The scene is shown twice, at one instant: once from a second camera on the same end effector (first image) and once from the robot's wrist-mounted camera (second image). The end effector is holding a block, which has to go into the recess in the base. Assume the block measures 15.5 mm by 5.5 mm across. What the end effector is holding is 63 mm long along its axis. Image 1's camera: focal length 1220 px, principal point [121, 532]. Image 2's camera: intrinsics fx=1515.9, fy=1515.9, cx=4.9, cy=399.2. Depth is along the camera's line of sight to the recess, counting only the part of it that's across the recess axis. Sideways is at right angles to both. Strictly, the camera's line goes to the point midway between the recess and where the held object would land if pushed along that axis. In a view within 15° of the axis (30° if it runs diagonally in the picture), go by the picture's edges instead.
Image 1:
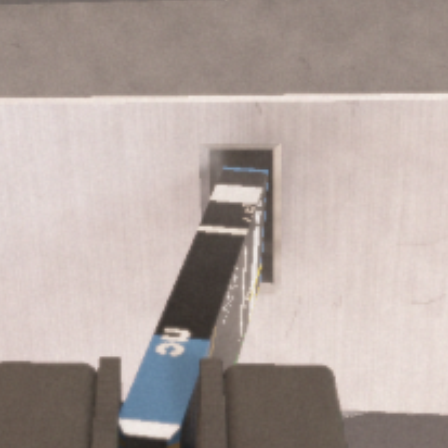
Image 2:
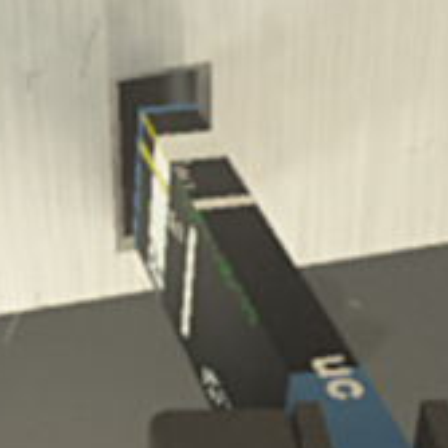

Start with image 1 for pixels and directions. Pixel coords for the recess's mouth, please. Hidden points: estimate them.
[241, 221]
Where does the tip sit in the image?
[243, 225]
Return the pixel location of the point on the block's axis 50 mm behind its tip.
[172, 427]
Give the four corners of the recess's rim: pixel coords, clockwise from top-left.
[207, 152], [272, 152], [272, 286], [211, 285]
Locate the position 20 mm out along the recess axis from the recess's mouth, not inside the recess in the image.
[219, 288]
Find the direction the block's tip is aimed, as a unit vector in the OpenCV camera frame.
[0.22, -0.59, 0.78]
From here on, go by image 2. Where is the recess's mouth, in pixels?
[161, 160]
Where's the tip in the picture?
[161, 172]
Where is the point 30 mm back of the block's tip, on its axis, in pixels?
[250, 335]
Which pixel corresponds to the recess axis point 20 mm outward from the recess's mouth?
[215, 260]
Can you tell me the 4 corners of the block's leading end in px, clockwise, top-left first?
[146, 112], [182, 109], [174, 229], [140, 232]
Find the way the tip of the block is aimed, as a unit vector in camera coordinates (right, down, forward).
[-0.18, -0.59, 0.79]
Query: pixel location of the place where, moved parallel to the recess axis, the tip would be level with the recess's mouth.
[156, 164]
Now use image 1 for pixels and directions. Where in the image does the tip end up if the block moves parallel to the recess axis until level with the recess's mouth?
[245, 219]
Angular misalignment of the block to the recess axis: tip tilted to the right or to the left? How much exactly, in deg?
Right, 1°
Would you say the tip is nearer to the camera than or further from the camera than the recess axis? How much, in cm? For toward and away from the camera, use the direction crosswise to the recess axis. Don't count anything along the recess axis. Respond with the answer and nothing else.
Nearer, 0.04 cm
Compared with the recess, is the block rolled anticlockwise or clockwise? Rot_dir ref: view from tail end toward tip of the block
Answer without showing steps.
Clockwise
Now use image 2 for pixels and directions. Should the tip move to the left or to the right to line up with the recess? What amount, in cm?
Right, 0.06 cm
